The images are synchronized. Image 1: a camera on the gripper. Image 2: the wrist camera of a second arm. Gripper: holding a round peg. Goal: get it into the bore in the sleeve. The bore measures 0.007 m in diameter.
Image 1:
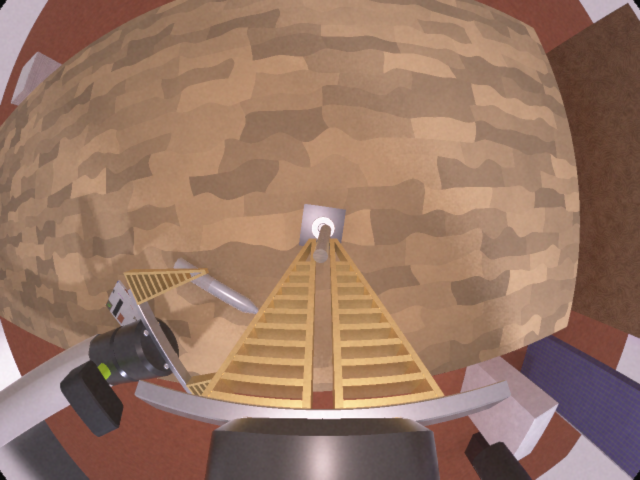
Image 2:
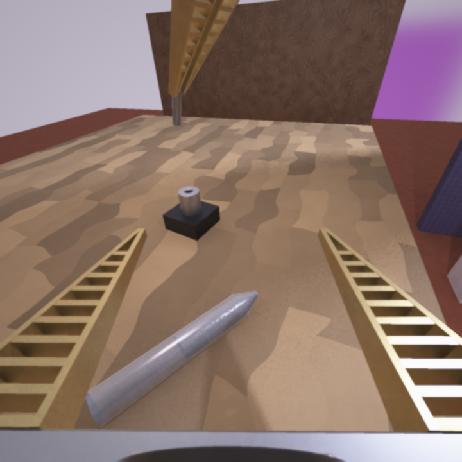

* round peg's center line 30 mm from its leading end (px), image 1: (321, 248)

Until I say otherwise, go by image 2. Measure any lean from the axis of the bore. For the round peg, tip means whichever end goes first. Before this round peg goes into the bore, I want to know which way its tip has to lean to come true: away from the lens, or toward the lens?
Toward the lens

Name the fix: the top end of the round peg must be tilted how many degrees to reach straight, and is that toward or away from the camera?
12 degrees away from the camera

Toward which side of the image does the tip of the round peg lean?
Left

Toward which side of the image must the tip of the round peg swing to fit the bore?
Right
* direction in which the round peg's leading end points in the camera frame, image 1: [0.08, -0.32, 0.94]

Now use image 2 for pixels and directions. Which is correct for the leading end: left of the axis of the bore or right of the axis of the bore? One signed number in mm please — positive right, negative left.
-1.2

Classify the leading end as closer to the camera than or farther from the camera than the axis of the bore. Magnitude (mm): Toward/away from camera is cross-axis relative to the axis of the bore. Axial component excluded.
farther, 0.8 mm
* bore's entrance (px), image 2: (188, 190)
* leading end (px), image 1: (325, 229)
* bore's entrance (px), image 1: (323, 228)
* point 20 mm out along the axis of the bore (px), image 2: (185, 167)
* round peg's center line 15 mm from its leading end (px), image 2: (176, 101)
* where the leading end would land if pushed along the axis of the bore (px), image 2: (187, 190)
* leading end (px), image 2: (176, 123)
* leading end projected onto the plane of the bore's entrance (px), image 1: (323, 226)
